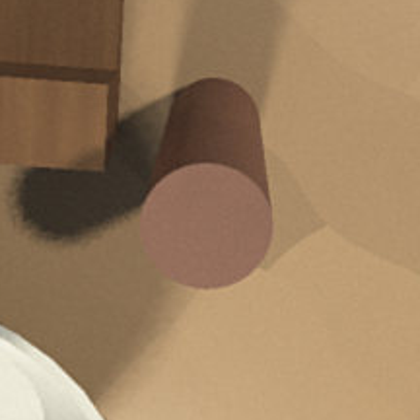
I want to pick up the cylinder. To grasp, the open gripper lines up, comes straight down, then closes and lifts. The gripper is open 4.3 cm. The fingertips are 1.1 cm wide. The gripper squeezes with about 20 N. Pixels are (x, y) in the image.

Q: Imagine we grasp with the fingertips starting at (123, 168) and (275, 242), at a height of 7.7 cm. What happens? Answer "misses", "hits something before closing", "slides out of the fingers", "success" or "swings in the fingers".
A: success
